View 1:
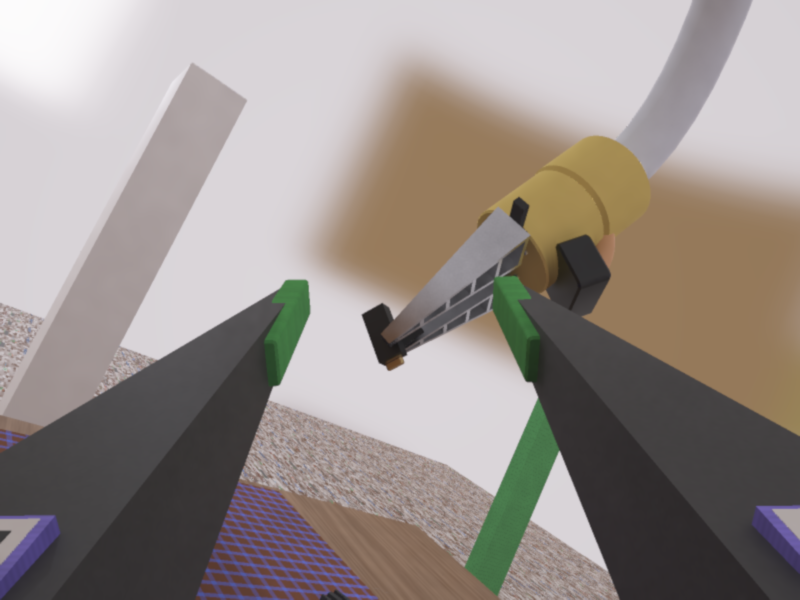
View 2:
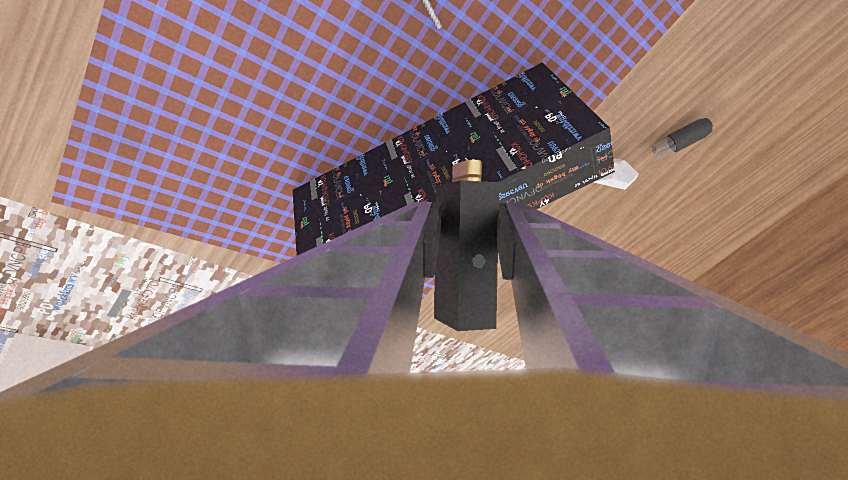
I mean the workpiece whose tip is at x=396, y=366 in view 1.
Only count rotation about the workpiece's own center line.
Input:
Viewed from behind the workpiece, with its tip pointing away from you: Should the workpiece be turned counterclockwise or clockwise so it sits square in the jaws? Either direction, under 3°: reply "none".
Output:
counterclockwise
